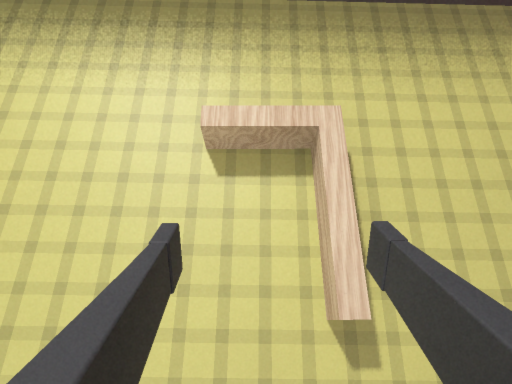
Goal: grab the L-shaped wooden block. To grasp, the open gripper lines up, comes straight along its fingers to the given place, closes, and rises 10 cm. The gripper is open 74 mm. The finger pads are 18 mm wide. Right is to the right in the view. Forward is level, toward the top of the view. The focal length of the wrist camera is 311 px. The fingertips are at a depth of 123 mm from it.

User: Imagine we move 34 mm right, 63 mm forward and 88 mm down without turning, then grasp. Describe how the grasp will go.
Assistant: It's held firmly, and lifts cleanly.

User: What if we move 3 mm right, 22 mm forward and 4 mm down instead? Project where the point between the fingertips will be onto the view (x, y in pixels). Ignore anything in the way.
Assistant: (279, 197)

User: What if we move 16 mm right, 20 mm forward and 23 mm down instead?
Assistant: (302, 216)
